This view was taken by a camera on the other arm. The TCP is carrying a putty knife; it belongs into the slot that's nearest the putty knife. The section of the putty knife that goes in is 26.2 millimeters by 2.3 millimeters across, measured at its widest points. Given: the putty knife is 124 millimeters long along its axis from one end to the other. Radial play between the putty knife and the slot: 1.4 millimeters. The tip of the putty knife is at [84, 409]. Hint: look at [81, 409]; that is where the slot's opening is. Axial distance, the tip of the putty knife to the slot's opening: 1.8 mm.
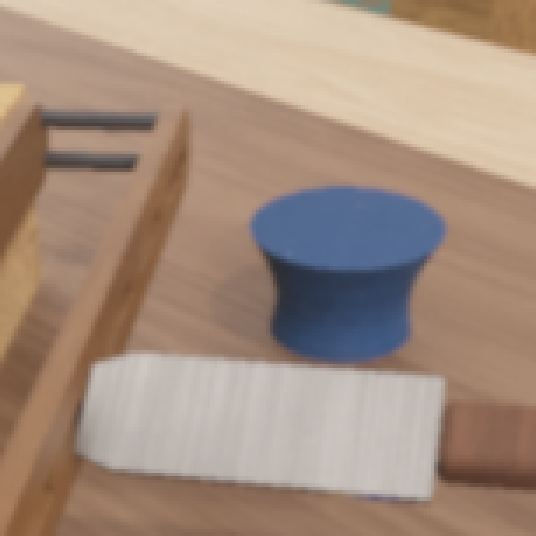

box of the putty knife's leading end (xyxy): [73, 364, 94, 454]
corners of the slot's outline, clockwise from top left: [95, 361], [96, 383], [66, 460], [64, 438]
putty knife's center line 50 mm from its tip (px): [342, 432]
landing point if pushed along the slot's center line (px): [75, 408]
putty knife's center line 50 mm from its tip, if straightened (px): [343, 426]
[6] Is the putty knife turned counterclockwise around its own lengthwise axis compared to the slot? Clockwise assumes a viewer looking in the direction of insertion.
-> yes
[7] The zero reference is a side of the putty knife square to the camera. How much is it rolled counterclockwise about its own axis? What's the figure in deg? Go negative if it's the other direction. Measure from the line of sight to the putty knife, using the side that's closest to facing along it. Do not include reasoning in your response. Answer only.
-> -32.3
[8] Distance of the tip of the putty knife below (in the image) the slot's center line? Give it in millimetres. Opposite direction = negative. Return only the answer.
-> -0.1
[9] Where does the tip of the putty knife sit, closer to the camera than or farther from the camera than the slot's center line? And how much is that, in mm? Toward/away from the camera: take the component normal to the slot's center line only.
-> Unclear from this view: probably between 11.0 mm closer and 3.0 mm farther. I'd look again from closer, or from another side.
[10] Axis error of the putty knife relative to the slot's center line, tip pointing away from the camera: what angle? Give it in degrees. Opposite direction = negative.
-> 1.8
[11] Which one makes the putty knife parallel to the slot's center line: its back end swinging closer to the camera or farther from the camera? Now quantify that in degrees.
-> farther, 1.8°
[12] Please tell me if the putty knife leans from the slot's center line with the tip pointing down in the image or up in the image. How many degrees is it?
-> up, 1.2°
